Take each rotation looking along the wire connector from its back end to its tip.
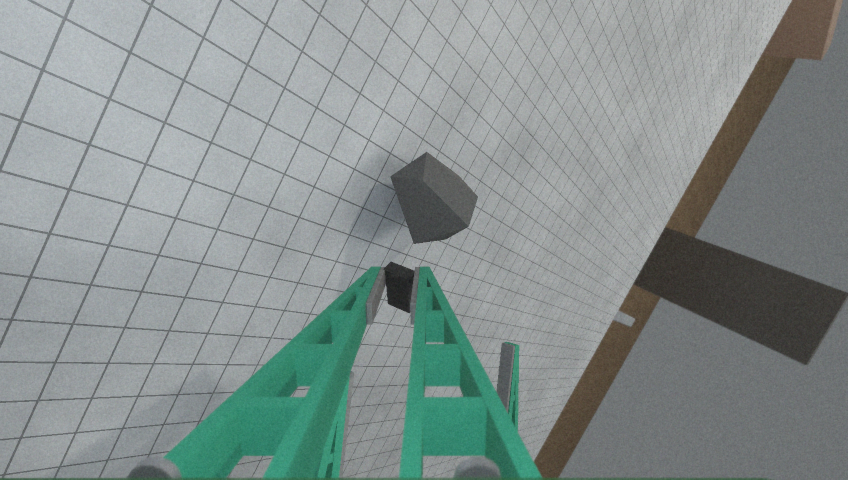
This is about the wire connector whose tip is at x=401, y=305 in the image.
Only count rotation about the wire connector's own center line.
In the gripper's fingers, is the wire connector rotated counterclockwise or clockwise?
clockwise

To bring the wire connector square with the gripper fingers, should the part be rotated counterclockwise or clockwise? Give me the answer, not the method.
counterclockwise
